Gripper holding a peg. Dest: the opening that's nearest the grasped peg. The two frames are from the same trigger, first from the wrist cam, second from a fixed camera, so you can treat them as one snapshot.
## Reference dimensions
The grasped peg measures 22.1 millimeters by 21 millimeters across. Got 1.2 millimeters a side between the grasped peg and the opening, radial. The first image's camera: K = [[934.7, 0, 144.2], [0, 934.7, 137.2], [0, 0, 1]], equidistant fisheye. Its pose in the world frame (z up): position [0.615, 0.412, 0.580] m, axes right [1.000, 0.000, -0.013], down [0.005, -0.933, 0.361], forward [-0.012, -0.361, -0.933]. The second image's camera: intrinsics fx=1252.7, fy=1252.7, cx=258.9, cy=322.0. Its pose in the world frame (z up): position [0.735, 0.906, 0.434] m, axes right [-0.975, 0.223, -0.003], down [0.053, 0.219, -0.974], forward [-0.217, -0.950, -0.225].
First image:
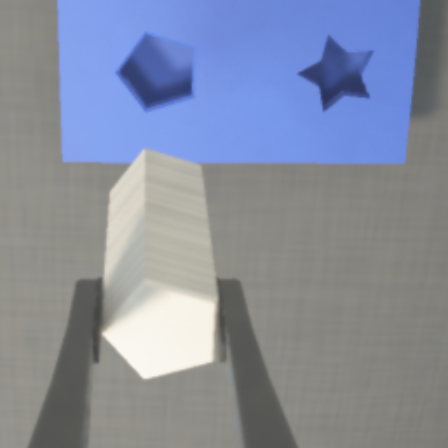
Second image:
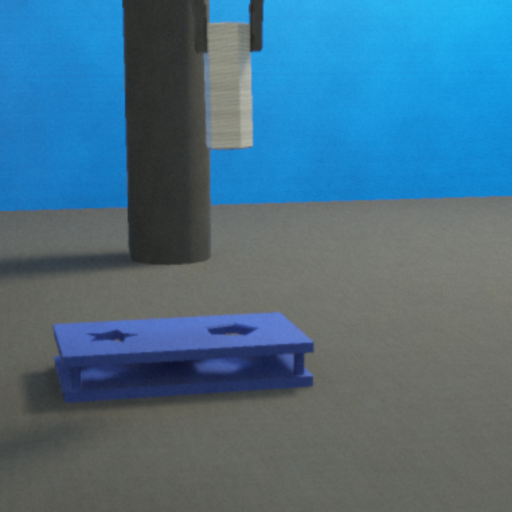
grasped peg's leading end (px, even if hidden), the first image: [160, 190]
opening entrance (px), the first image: [159, 72]
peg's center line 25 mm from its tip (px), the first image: [161, 243]
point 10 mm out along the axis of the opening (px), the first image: [159, 82]
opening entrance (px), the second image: [231, 329]
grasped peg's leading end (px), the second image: [228, 148]
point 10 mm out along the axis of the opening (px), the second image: [230, 309]
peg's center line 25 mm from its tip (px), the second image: [227, 94]
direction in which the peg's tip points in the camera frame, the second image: [0.02, 0.98, 0.19]
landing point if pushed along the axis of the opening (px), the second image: [230, 328]
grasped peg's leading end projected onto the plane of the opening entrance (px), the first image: [159, 77]

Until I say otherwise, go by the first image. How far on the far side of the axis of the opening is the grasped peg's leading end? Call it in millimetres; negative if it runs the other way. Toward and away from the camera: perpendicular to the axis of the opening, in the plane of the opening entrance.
1.7

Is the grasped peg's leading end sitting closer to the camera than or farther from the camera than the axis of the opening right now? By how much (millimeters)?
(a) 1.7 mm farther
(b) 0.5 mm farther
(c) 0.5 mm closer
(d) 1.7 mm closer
a

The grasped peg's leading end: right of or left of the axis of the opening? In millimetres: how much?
0.1 mm left

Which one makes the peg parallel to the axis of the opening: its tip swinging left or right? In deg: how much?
1 deg right

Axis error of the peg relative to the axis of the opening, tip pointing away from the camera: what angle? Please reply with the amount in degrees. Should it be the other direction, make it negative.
-2
